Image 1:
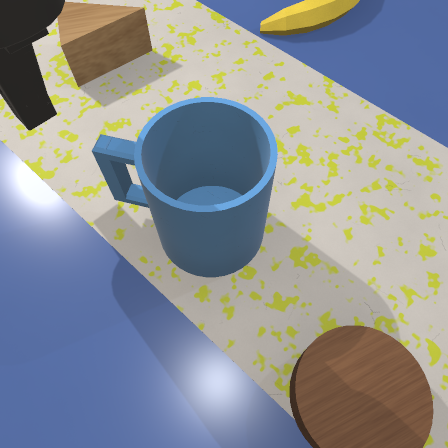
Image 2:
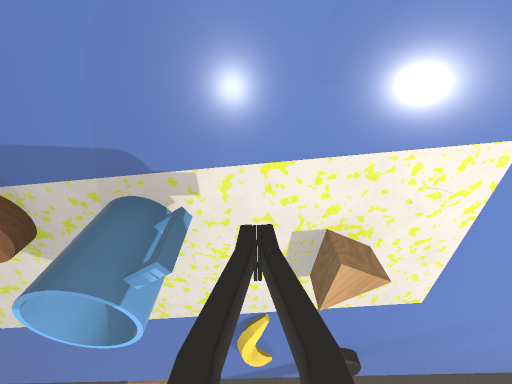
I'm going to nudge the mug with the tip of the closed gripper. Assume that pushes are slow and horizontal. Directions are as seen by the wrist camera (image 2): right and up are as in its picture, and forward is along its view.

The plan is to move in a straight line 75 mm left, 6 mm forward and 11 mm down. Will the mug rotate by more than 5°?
Yes.

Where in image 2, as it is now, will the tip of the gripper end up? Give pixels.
(135, 253)

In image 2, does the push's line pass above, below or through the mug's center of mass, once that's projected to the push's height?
Above it
